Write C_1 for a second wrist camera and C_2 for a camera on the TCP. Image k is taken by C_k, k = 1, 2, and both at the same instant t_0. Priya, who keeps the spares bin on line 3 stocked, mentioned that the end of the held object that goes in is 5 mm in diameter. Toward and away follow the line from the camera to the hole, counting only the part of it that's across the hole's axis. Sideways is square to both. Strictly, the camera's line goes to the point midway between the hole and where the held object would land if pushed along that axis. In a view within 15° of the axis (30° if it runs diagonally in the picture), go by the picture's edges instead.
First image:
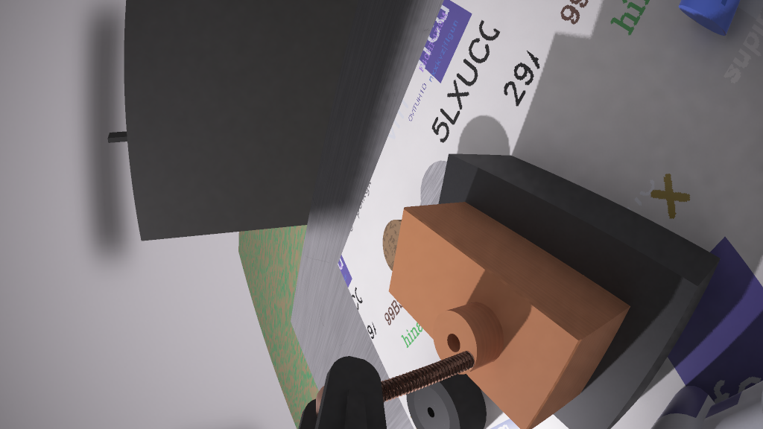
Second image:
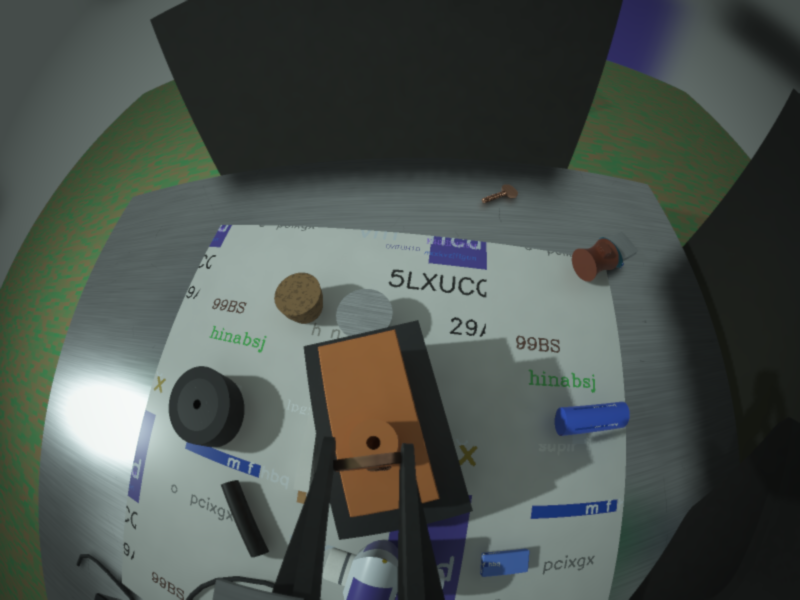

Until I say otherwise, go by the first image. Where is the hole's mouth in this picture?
(453, 342)

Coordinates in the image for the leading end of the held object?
(469, 359)

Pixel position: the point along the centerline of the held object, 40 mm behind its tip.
(318, 411)

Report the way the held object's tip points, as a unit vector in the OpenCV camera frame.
[0.88, -0.12, 0.45]

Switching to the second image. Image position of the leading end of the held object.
(385, 464)

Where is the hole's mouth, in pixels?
(373, 442)

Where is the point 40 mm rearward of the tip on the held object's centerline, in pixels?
(362, 462)

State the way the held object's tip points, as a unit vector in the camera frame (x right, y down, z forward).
[0.09, 0.49, 0.87]

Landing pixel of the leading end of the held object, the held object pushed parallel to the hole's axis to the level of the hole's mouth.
(386, 464)

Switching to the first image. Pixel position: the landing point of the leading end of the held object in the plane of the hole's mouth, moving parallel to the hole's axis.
(477, 355)

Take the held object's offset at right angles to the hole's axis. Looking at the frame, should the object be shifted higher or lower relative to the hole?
Higher

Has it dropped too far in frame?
Yes

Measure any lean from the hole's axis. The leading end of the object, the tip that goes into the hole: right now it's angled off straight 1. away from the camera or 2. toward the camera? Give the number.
2

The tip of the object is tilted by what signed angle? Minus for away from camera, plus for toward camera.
+4°

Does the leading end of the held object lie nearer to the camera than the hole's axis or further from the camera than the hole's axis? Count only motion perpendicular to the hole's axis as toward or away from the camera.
Nearer

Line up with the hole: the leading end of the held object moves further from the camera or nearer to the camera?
Further
